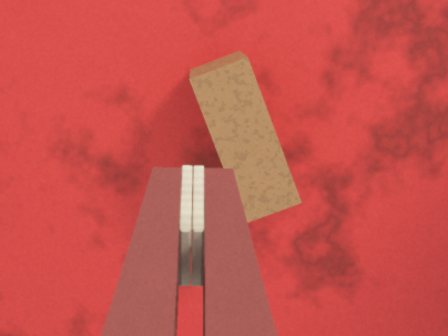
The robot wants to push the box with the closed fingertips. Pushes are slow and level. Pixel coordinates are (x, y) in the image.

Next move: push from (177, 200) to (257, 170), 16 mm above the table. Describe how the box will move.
It slides, and turns counterclockwise by about 30° (seen from above).
